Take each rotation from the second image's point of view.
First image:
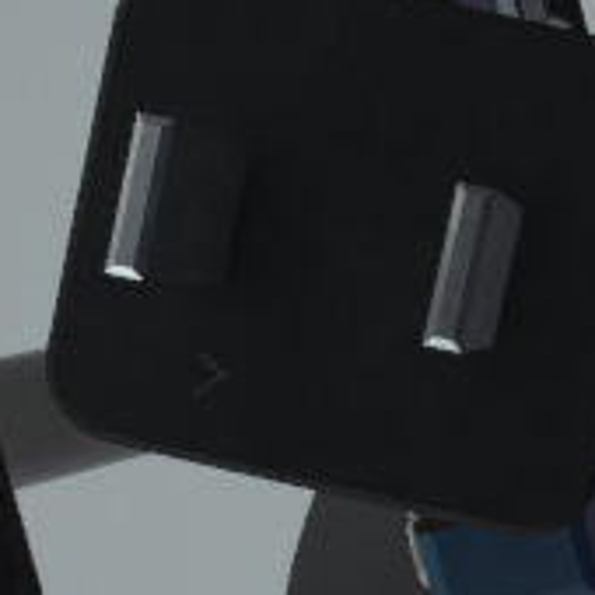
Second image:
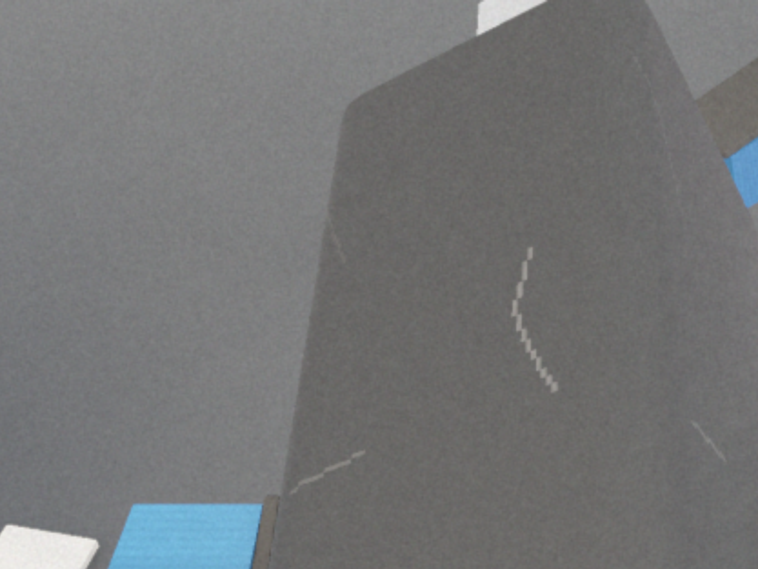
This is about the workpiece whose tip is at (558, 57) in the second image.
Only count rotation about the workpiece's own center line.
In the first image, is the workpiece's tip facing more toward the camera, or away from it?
Toward
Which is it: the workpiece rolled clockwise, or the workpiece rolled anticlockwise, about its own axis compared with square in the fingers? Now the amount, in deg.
Anticlockwise, 28°
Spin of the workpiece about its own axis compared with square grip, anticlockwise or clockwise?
Anticlockwise
